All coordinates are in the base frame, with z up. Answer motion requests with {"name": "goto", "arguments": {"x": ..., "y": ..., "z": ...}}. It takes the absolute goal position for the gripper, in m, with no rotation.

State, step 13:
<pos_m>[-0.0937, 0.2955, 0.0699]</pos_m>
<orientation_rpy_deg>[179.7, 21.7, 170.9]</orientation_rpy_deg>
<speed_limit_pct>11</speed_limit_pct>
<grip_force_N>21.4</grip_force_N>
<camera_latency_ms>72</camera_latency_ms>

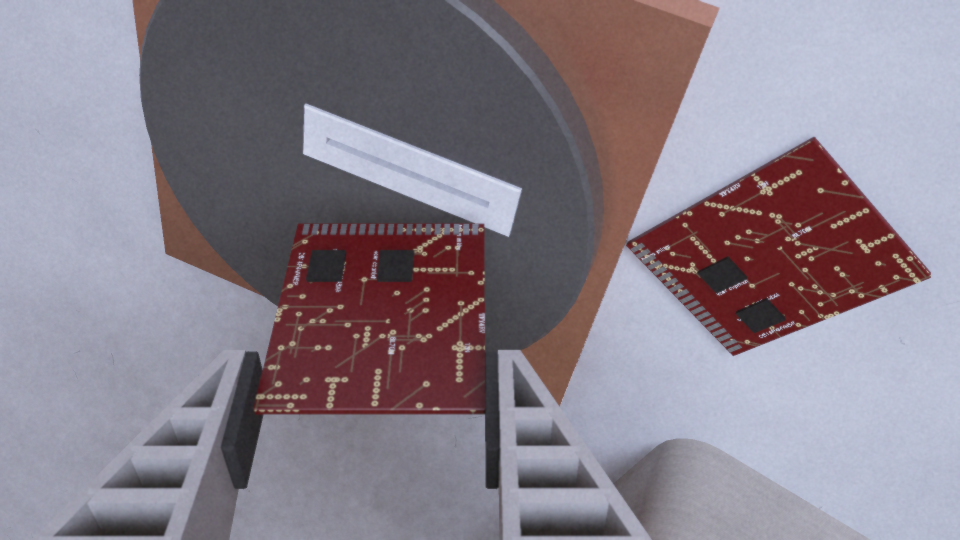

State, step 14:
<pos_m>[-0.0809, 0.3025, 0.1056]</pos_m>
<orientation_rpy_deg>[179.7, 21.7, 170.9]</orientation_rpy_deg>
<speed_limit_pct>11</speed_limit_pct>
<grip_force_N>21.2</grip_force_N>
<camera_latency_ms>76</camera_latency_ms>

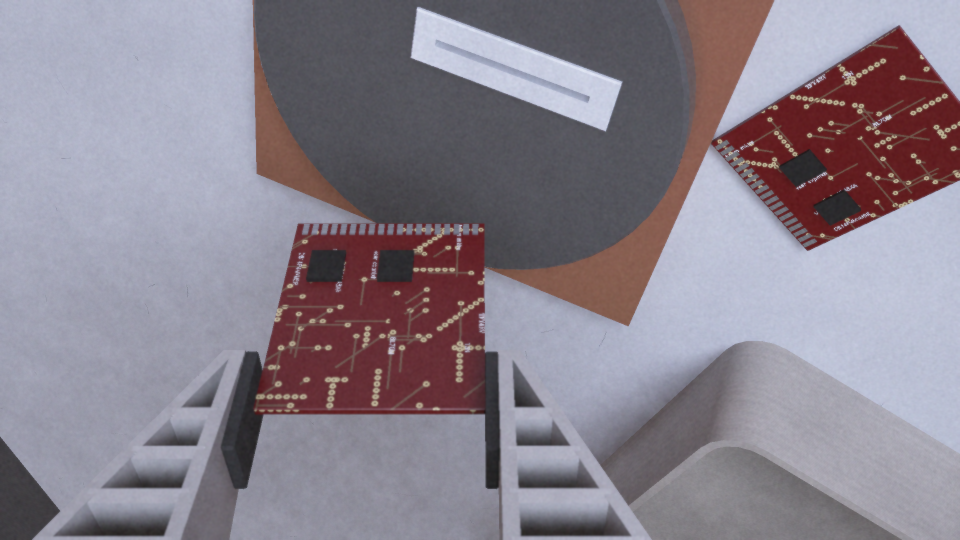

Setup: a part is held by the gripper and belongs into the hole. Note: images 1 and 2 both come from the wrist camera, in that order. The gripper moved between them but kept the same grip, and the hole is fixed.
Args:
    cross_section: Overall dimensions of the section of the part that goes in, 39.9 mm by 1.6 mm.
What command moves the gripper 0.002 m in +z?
{"name": "goto", "arguments": {"x": -0.0809, "y": 0.3025, "z": 0.1076}}
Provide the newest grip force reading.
21.2 N
